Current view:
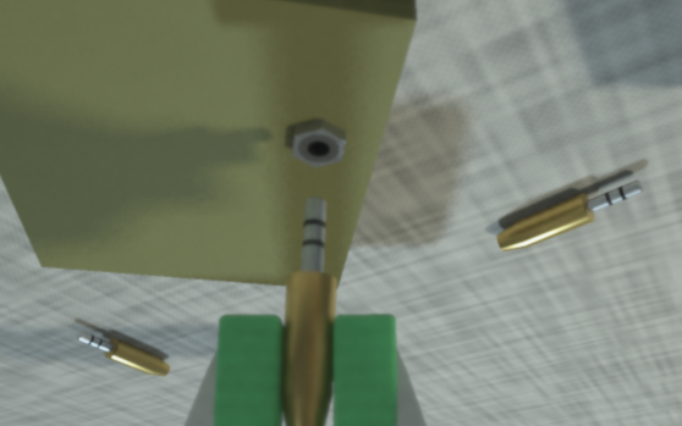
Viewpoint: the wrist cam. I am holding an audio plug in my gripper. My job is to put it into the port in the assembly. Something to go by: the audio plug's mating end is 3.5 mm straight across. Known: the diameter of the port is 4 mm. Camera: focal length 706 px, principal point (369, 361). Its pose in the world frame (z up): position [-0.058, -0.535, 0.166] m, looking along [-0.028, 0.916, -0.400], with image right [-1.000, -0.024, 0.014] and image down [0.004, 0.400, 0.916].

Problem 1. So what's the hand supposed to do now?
Tilt the audio plug's rear end 9° to the near side, pivoting on its tip. Shift the audio plug 0.7 mm to the far side. Then push it straight in.
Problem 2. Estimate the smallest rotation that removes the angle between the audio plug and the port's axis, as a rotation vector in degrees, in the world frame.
[9, -2, 0]
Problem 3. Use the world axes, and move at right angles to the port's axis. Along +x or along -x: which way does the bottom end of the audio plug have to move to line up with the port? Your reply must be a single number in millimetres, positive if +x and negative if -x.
-0.3
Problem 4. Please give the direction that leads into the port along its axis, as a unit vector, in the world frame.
[0.00, 0.00, -1.00]
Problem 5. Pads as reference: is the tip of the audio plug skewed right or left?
Right
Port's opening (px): (318, 148)
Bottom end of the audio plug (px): (315, 199)
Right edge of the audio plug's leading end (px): (323, 200)
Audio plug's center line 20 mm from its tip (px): (310, 316)
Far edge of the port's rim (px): (318, 156)
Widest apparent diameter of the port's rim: 23 px
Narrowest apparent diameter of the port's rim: 16 px
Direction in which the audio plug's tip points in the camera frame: [0.02, -0.97, 0.25]
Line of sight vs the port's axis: 50°
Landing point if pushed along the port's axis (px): (316, 146)
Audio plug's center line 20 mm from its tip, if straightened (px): (313, 308)
